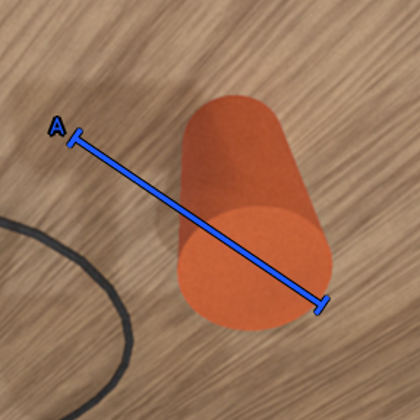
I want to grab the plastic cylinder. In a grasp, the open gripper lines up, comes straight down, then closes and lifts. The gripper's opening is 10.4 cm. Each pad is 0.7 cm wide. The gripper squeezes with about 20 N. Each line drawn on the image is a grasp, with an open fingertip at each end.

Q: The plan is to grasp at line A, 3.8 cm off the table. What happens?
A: It slips out as the fingers close.
